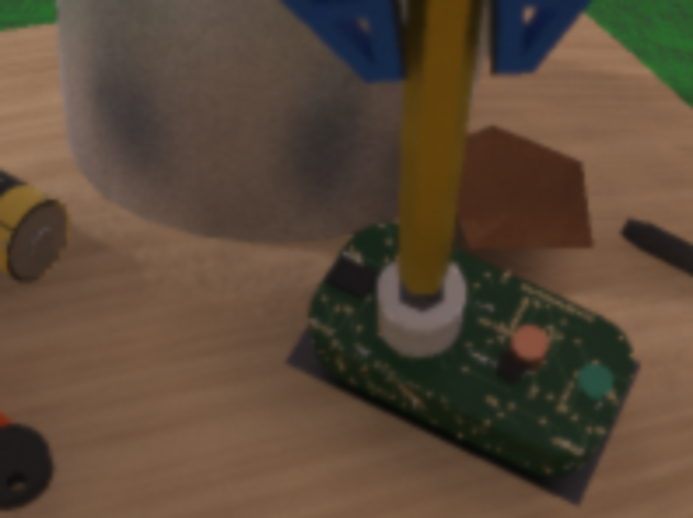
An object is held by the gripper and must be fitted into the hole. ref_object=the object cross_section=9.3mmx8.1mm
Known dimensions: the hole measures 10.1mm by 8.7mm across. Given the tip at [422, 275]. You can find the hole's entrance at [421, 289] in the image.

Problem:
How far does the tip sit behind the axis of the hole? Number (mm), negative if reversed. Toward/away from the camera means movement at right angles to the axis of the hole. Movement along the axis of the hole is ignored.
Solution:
0

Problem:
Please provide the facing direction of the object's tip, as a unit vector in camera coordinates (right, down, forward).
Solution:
[-0.08, 0.33, 0.94]

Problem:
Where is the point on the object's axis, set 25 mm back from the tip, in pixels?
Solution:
[428, 198]

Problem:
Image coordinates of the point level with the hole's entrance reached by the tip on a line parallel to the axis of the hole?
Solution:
[421, 290]

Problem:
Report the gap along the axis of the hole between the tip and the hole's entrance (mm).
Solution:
5

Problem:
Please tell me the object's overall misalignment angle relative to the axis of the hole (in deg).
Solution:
0
